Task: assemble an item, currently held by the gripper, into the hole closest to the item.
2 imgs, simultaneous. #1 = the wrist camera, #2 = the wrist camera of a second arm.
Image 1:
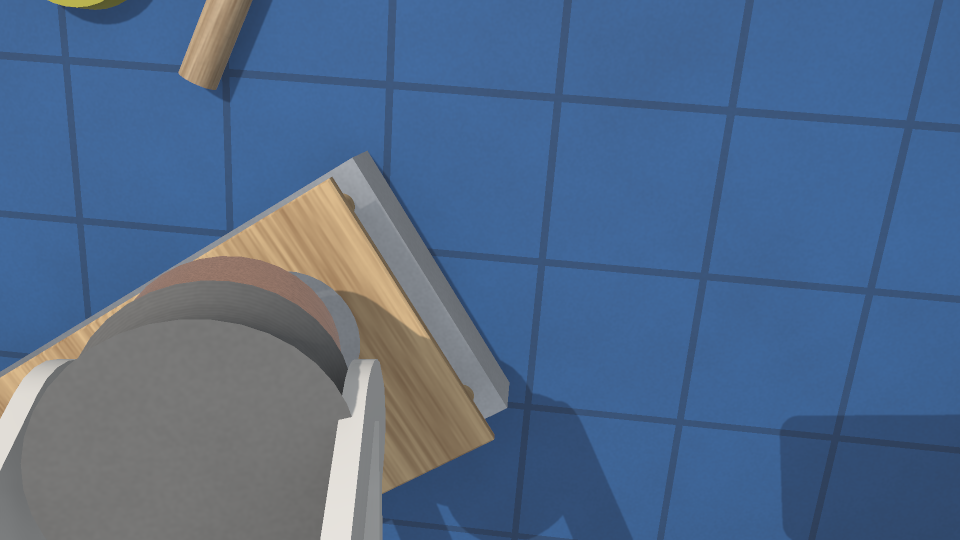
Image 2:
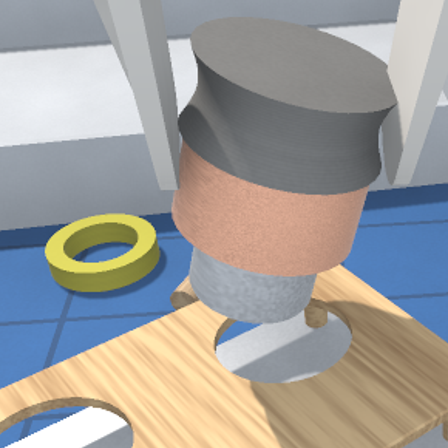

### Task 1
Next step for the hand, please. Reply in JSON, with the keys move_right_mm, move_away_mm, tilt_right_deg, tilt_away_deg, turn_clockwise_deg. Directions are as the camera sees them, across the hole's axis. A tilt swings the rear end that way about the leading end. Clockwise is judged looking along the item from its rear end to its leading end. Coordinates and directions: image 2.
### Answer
{"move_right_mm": 4.9, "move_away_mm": -5.6, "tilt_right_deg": -17, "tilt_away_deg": 1, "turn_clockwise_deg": 0}
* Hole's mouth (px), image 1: (290, 339)
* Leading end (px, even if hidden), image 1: (241, 327)
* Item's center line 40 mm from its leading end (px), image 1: (206, 442)
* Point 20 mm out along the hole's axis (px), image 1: (247, 385)
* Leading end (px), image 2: (250, 287)
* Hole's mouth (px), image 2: (283, 336)
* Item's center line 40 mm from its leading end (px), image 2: (293, 94)
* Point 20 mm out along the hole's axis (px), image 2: (272, 250)
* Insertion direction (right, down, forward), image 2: [0.00, 0.79, 0.61]
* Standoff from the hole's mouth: 8 mm
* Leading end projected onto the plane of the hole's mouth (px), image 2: (255, 322)
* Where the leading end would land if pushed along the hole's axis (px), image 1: (260, 311)

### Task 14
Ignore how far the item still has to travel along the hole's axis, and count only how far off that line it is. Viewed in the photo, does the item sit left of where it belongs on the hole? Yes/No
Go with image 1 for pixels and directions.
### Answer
Yes

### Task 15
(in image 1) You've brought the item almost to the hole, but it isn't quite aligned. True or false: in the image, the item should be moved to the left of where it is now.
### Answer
False
